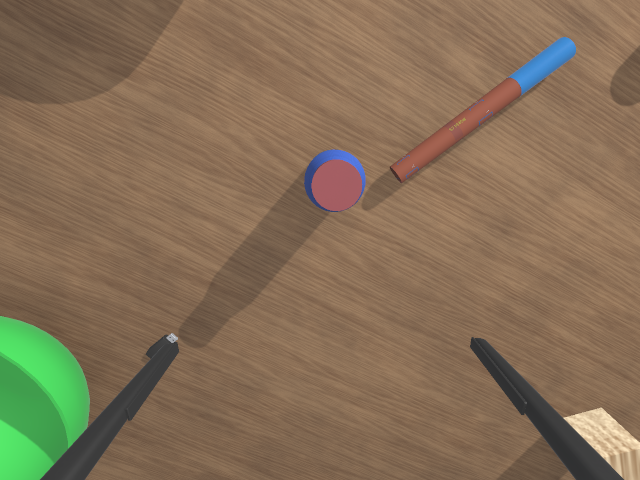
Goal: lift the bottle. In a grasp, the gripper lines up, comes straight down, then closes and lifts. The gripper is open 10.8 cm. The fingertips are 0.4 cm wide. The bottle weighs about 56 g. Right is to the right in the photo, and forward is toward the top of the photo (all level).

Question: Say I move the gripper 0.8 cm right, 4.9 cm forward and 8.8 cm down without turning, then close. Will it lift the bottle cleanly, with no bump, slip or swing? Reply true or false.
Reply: true

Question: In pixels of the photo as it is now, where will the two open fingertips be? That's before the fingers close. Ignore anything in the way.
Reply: (247, 186) and (425, 183)

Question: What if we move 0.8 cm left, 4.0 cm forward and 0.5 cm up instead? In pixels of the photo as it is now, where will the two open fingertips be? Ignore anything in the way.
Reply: (126, 249) and (471, 242)

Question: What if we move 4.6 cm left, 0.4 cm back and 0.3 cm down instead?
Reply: (65, 350) and (344, 345)

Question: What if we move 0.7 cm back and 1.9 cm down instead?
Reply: (201, 331) and (446, 327)

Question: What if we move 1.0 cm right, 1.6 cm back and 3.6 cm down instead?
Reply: (236, 327) and (450, 324)
